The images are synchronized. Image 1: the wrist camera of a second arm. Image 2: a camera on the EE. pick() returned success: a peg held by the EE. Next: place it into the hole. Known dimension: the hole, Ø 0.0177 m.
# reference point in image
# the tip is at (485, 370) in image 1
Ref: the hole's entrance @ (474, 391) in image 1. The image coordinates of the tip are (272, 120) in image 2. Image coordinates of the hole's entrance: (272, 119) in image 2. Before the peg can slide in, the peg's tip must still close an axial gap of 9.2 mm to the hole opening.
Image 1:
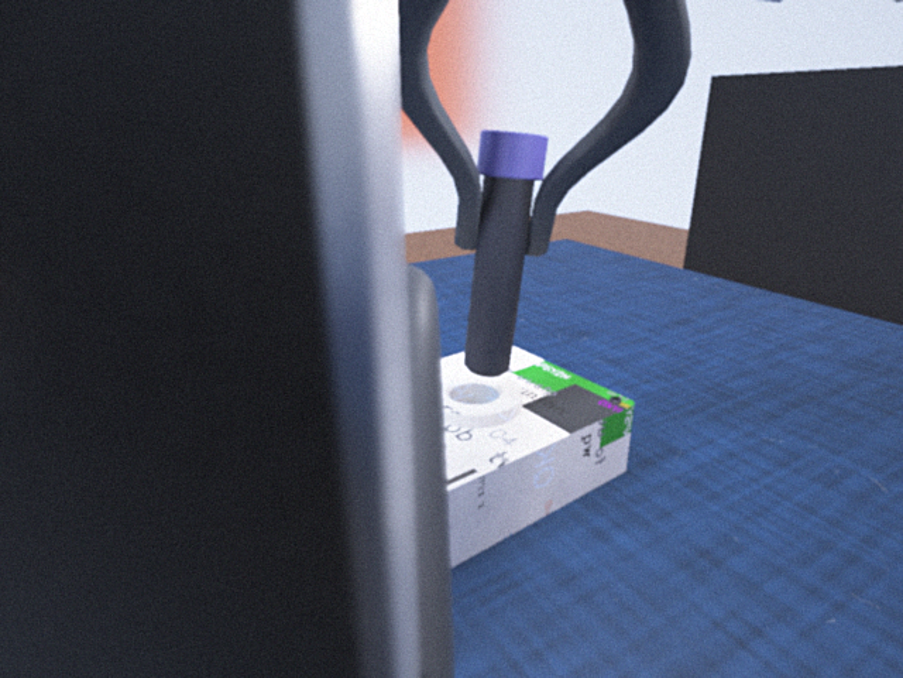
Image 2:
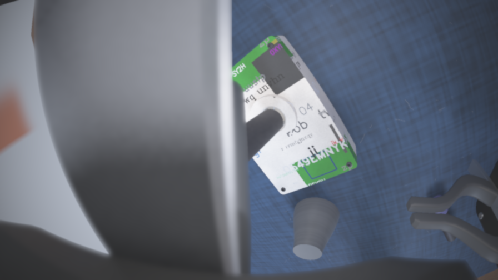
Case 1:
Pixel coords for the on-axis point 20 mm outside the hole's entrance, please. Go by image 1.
(474, 338)
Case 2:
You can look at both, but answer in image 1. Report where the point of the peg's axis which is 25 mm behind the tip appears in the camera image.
(494, 299)
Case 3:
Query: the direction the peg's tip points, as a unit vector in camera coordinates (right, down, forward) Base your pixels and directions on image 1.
[-0.09, 0.95, 0.31]
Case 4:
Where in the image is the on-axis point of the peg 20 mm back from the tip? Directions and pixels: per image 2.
(259, 130)
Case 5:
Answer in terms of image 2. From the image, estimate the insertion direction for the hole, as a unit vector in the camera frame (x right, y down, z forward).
[0.39, -0.47, 0.79]
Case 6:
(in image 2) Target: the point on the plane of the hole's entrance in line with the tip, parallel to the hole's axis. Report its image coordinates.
(276, 114)
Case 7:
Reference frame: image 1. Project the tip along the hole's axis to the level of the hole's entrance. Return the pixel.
(485, 395)
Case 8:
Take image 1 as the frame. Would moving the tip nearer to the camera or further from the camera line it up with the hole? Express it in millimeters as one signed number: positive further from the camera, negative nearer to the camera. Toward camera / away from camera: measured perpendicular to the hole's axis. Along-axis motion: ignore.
2.8
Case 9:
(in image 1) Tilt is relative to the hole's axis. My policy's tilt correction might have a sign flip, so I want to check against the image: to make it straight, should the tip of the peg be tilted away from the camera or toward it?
The tip should be tilted away from the camera.
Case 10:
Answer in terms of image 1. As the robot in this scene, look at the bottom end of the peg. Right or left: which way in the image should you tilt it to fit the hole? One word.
right
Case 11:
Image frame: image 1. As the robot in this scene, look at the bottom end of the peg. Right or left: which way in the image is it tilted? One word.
left
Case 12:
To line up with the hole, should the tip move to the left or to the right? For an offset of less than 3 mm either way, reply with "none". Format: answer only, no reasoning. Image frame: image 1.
Left
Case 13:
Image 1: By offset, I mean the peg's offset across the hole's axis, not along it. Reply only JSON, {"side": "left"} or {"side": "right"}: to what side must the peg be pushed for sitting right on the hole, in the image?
{"side": "left"}
